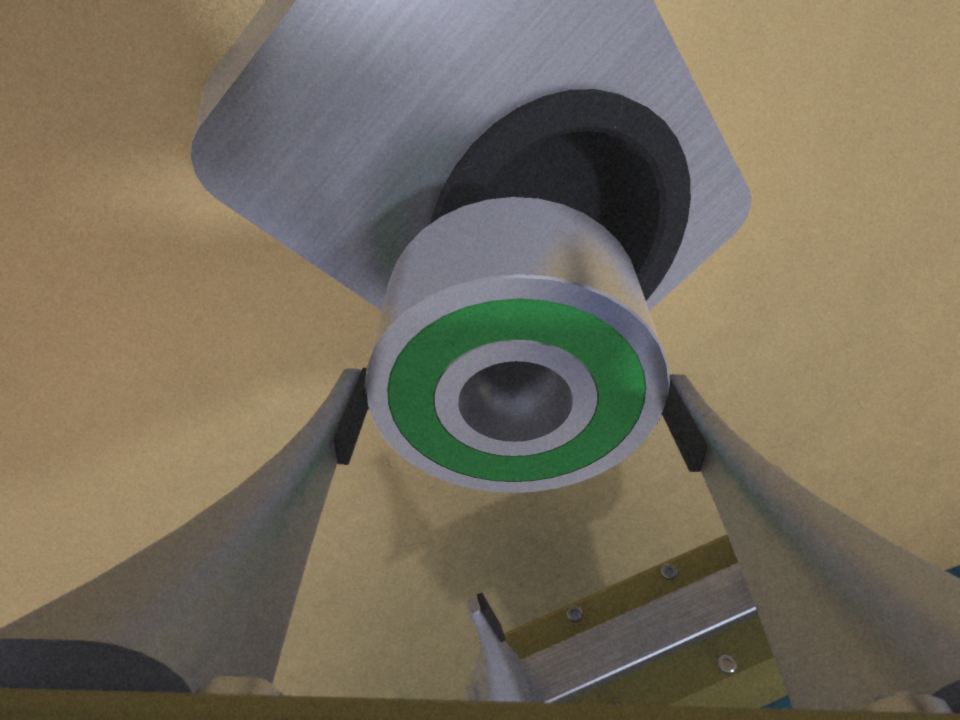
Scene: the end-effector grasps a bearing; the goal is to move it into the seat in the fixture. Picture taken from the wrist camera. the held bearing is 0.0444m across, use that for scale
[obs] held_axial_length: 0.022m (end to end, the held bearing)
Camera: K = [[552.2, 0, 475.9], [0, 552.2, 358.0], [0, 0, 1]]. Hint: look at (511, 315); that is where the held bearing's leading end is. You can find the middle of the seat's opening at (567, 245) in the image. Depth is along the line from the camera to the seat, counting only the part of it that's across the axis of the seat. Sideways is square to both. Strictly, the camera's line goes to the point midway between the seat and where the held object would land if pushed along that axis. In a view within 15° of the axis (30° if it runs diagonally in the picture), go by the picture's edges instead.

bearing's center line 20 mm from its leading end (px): (514, 394)
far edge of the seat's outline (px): (613, 305)
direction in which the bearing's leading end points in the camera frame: [0.02, -0.65, 0.76]
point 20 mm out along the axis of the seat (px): (615, 292)
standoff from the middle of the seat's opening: 18 mm
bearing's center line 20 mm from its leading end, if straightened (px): (560, 385)
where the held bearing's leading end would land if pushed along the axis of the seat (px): (477, 267)
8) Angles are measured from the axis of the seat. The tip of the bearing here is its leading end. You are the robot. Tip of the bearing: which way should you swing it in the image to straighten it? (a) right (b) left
b
